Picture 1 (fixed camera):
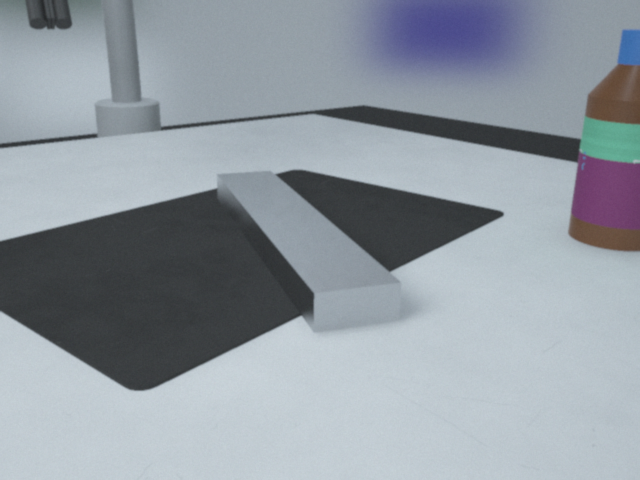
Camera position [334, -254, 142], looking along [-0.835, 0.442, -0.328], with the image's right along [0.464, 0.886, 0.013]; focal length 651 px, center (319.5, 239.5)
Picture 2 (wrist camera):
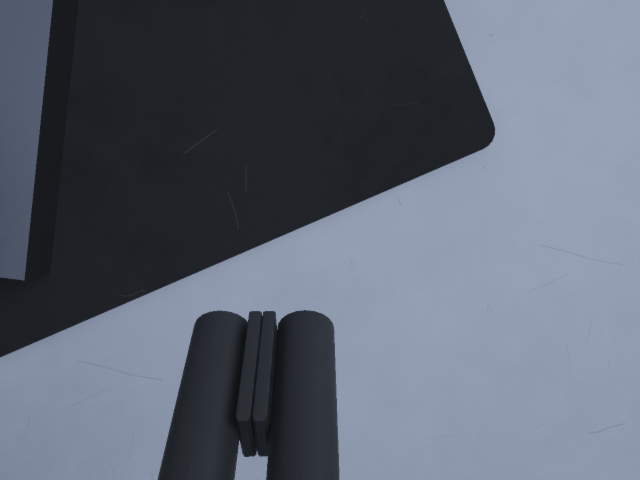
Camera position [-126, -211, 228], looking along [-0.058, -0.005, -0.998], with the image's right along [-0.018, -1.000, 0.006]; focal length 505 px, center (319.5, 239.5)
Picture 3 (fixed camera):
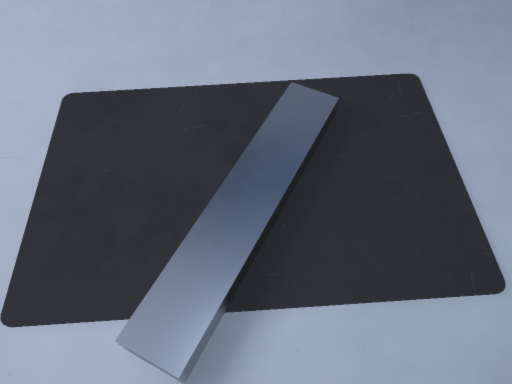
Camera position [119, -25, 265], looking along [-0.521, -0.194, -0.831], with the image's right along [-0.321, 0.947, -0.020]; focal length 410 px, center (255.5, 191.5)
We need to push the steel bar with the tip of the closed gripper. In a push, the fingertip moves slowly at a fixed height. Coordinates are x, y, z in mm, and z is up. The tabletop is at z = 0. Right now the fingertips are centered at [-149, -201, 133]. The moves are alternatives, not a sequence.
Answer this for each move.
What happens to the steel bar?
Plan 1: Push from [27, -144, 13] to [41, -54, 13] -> It slides, and turns counterclockwise by about 30° (seen from above).
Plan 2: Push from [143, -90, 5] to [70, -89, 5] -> It slides along with almost no turn.
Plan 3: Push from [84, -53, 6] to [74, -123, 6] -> It slides, and turns clockwise by about 20° (seen from above).
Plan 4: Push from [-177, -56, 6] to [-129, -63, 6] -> It slides along with almost no turn.
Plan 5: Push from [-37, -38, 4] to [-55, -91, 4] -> It slides, and turns counterclockwise by about 20° (seen from above).
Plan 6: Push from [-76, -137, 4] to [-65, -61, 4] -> It slides, and turns clockwise by about 25° (seen from above).
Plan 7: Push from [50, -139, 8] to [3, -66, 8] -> It slides, and turns counterclockwise by about 30° (seen from above).
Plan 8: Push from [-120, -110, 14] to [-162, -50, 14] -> It slides, and turns clockwise by about 15° (seen from above).
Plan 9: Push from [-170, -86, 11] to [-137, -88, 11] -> It slides along with almost no turn.
